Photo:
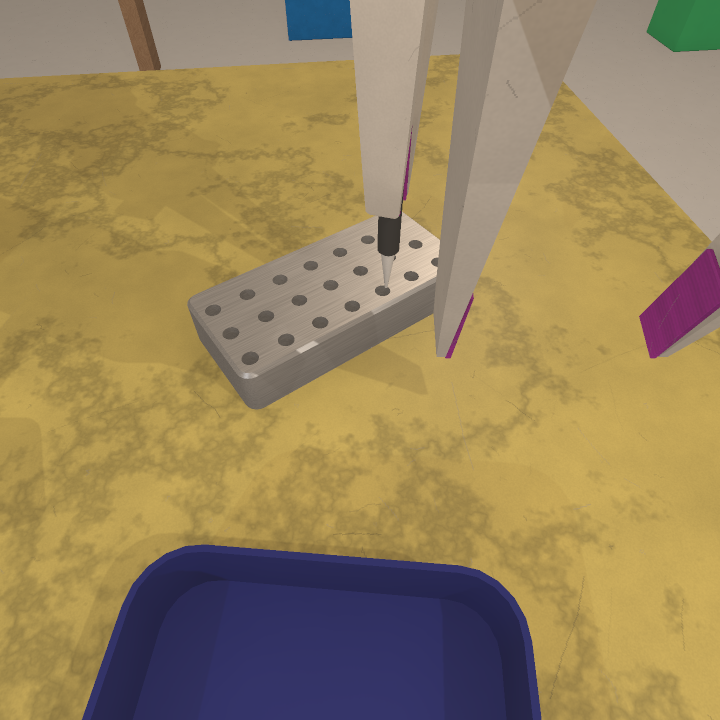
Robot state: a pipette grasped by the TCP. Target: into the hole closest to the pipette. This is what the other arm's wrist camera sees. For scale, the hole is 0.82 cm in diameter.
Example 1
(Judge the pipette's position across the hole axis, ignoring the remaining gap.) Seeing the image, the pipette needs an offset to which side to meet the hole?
The left
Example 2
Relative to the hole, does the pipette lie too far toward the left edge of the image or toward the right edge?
It lies too far toward the right edge.
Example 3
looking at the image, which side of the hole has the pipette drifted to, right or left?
right
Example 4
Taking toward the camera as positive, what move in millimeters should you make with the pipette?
3 mm
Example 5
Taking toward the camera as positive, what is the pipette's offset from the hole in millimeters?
-3 mm
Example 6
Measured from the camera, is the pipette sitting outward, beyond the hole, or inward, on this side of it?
Outward
